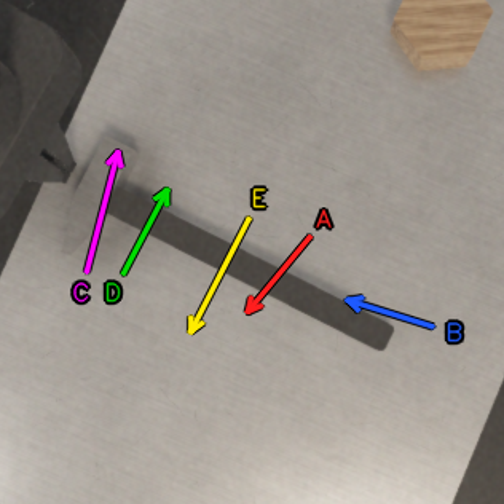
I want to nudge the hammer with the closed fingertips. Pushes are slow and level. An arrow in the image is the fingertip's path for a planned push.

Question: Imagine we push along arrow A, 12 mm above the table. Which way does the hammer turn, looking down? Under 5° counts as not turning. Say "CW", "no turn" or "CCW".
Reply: CW
